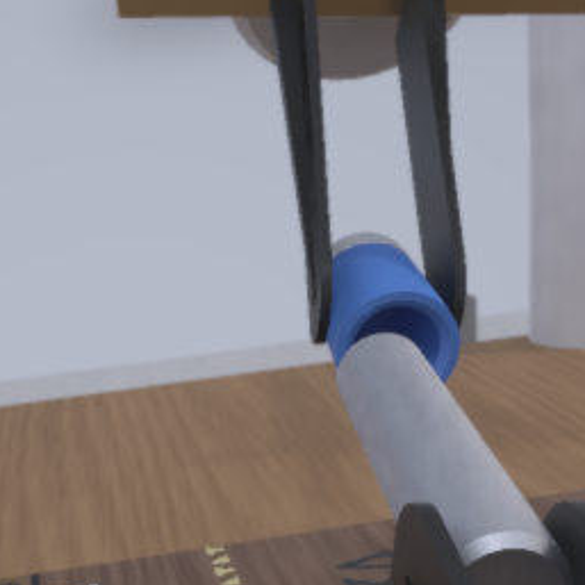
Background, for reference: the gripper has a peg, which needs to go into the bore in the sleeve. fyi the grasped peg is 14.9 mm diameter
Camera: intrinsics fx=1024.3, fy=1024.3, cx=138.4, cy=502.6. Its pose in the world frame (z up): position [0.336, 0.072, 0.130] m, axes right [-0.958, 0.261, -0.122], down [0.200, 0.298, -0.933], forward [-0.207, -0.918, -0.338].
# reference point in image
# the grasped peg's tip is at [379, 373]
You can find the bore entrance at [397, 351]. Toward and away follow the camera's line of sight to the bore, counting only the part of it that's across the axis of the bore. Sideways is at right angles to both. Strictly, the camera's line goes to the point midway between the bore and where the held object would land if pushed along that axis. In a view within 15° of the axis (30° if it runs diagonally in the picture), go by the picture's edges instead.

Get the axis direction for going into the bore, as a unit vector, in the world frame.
[-0.30, -0.94, 0.16]

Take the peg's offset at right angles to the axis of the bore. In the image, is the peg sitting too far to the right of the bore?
No

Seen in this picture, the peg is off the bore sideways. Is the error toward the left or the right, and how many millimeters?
Toward the left, 4 mm

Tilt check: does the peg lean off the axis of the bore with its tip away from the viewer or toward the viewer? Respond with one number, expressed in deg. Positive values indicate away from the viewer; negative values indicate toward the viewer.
1.8

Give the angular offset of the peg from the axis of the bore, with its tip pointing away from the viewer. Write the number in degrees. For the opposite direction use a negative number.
1.8

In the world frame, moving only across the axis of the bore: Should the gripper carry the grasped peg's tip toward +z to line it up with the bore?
no

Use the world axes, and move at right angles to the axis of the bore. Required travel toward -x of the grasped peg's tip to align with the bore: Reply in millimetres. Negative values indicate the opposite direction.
7

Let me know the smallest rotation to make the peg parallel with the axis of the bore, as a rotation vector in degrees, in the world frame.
[-2, 1, -1]

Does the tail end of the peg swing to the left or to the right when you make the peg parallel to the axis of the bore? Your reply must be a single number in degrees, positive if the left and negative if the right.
1.5

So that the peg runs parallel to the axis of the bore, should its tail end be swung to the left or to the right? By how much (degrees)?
left, 1.5°

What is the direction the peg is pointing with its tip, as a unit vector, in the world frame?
[-0.29, -0.95, 0.12]

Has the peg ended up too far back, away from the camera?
No

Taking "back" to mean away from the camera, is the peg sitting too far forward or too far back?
too far forward
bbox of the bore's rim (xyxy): [353, 309, 442, 391]
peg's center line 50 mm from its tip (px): [455, 507]
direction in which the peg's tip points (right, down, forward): [0.02, -0.45, 0.89]
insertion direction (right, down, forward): [0.03, -0.49, 0.87]
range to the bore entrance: 20.1 cm
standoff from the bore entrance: 20 mm
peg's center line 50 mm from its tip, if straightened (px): [450, 521]
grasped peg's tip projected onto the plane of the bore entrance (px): [360, 332]
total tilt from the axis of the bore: 2.4°
